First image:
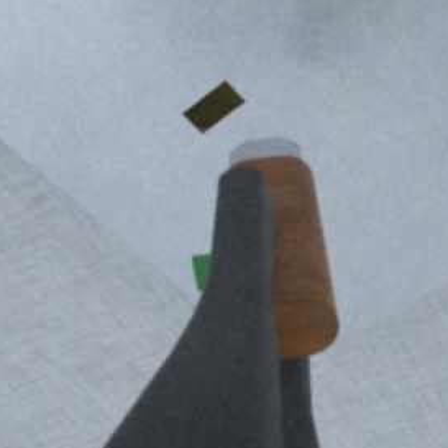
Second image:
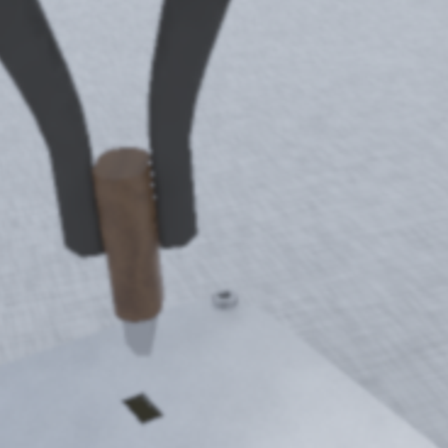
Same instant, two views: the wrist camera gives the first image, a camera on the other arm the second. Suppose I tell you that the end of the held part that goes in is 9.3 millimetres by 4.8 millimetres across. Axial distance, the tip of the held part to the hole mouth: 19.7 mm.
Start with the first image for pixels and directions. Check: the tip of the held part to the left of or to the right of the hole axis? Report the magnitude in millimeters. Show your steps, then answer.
Tip at (264, 146), hole at (213, 107)
Gap along the axis ≈ 19.7 mm
Pushed straight in, it lands at (264, 81)
Its miss has a component of 49.3 px to the right
Scale that way ≈ 6.27 px/mm
Offset = 49.3 / 6.27 = 7.9 mm
Final answer: right, 7.9 mm

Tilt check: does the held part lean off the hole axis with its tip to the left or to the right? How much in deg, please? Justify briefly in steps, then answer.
Tip at (264, 146)
30 mm back along its center line: (276, 294)
If it were straight, that would be at (265, 296)
The difference has a component of 11.0 px to the right
At about 9.64 px/mm, that's 11.0 / 9.64 = 1.1 mm
Its back end leans asin(1.1 / 30) = 2° that way, so its tip points to the left
Final answer: left, 2°

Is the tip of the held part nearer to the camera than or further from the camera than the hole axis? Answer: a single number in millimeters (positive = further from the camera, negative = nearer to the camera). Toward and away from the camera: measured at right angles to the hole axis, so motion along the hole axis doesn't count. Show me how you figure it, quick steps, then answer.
The first image: tip at (264, 146), hole at (213, 107)
The second image: tip at (145, 348), hole at (142, 408)
Let g be the gap along the axis, d the offset away from the first image's camera, and s the offset to the right in the first image
s ≈ 7.9 mm
In the first image it looks 4.3 mm out along the axis: 0.47 g + 0.88 d - 0.06 s = 4.3
In the second image it looks 10.3 mm out along the axis: 0.8 g + 0.22 d - 0.55 s = 10.3
Solving: g = 19.7 mm, d = -5.1 mm
Final answer: -5.1

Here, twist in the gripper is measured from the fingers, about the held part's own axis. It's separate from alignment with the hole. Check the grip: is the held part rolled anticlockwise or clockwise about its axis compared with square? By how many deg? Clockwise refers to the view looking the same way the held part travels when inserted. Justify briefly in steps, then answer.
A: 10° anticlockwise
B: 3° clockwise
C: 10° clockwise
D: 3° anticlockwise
Across its tip, its midline runs from (247, 148) to (282, 144)
Square in the fingers, that would run from (248, 150) to (281, 141)
So it's rolled about 10° clockwise
Final answer: C

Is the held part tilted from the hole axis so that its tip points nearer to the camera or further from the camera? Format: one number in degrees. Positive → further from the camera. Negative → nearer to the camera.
1

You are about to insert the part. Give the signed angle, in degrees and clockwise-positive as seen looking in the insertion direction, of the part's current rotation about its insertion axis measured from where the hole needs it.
+34°

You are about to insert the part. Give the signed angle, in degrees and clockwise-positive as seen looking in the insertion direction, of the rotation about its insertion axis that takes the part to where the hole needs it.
-34°
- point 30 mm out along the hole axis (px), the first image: (201, 218)
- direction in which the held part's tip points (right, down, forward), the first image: [-0.03, -0.59, 0.81]
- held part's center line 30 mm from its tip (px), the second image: (125, 193)
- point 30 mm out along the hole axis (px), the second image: (124, 273)
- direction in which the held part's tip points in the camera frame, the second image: [0.05, 0.80, 0.60]
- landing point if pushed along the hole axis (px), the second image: (156, 435)
